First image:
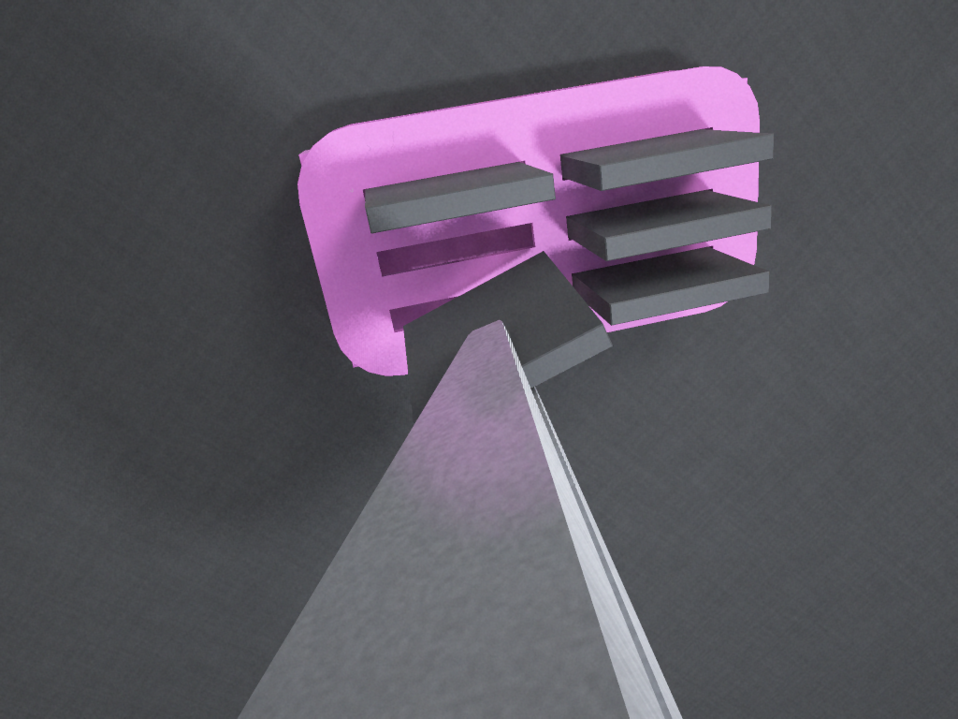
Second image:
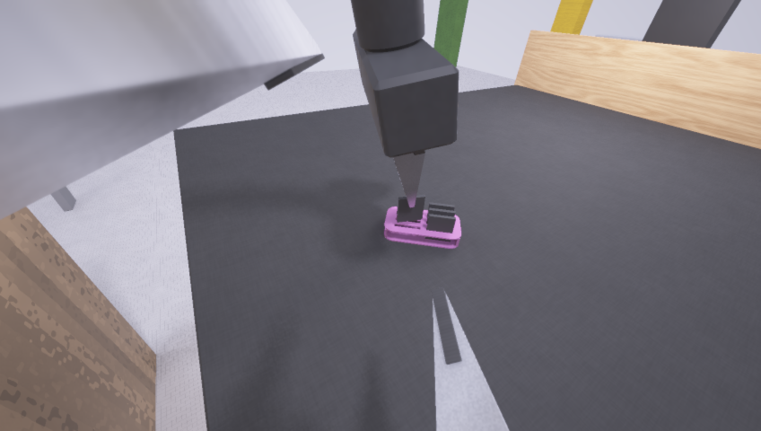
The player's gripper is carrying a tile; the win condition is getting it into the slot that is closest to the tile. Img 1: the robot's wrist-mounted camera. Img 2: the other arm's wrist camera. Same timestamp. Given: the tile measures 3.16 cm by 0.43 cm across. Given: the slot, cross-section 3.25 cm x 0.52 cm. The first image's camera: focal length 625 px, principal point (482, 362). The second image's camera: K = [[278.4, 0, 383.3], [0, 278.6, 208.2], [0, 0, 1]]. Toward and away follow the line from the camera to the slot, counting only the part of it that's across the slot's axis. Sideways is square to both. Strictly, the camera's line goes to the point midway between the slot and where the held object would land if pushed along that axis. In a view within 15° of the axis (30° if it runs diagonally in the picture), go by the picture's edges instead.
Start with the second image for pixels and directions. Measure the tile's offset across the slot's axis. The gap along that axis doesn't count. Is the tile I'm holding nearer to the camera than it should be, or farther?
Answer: It's farther than it should be.
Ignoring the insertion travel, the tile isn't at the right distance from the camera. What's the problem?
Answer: It's too far from the camera.
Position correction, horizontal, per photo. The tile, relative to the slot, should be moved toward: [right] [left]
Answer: Left
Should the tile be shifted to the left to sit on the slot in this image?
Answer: Yes
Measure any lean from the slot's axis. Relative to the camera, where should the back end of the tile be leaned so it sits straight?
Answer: Away from the camera
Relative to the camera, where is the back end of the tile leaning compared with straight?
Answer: Toward the camera
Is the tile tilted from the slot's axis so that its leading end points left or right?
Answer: right
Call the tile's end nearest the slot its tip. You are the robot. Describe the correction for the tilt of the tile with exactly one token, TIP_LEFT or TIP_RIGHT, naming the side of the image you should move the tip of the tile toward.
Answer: TIP_LEFT
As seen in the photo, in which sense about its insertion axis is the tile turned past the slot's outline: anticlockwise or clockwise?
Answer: anticlockwise
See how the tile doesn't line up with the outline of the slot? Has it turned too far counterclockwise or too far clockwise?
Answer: counterclockwise
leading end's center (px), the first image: (477, 297)
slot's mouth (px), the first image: (467, 306)
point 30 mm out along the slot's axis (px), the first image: (493, 357)
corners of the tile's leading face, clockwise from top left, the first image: (403, 325), (543, 250), (551, 268), (413, 342)
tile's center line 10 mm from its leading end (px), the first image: (485, 316)
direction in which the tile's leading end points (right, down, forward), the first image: [-0.15, -0.45, 0.88]
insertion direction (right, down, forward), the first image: [-0.17, -0.37, 0.91]
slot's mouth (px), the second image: (407, 226)
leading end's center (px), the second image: (409, 220)
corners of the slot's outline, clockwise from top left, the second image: (394, 223), (420, 226), (420, 229), (394, 226)
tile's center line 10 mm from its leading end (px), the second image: (410, 214)
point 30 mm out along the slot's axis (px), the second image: (409, 206)
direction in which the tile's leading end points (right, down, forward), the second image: [-0.01, 0.76, 0.65]
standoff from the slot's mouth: 0.0073 m
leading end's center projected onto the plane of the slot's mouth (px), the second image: (408, 224)
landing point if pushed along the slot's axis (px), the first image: (471, 287)
